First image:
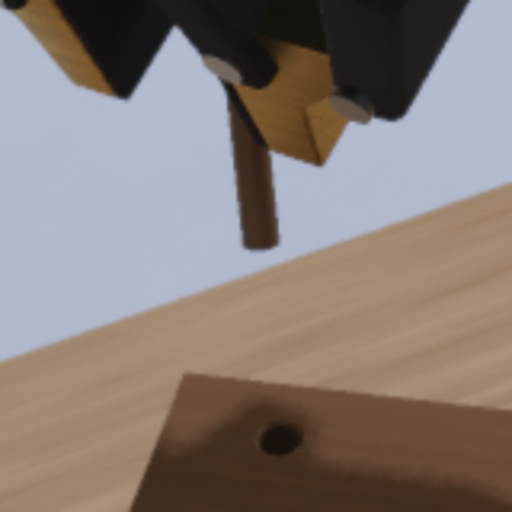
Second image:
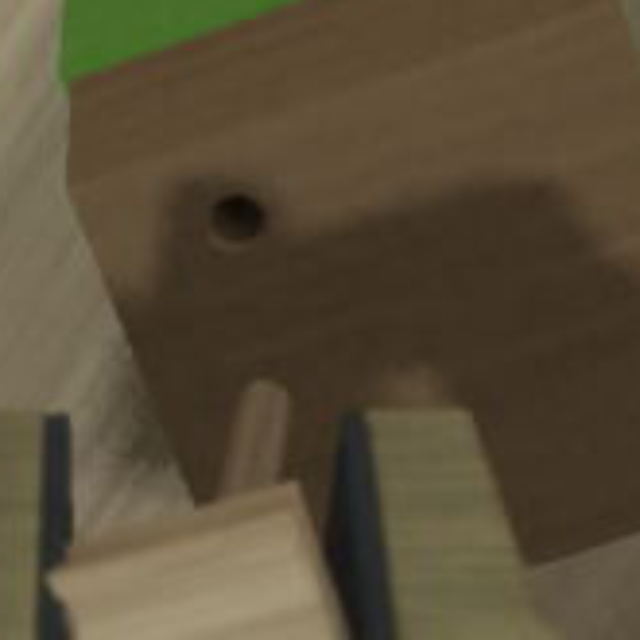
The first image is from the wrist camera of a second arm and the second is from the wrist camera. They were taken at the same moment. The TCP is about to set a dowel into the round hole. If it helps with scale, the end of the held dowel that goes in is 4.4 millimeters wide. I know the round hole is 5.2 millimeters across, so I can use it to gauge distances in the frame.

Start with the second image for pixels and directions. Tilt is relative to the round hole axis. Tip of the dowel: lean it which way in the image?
Left
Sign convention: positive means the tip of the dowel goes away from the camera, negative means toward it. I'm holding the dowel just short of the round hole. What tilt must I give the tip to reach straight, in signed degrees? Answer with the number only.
-14
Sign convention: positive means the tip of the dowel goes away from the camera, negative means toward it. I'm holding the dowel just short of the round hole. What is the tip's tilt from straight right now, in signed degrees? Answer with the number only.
14
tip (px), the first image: [261, 243]
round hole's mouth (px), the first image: [279, 437]
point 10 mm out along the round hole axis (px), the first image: [273, 376]
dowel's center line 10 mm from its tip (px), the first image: [252, 162]
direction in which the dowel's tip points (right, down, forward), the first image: [0.11, 0.95, 0.30]
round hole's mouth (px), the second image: [236, 222]
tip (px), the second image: [264, 407]
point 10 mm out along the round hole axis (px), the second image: [244, 276]
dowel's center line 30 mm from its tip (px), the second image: [226, 594]
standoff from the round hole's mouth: 30.3 mm
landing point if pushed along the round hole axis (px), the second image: [236, 222]
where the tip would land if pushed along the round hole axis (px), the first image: [279, 437]
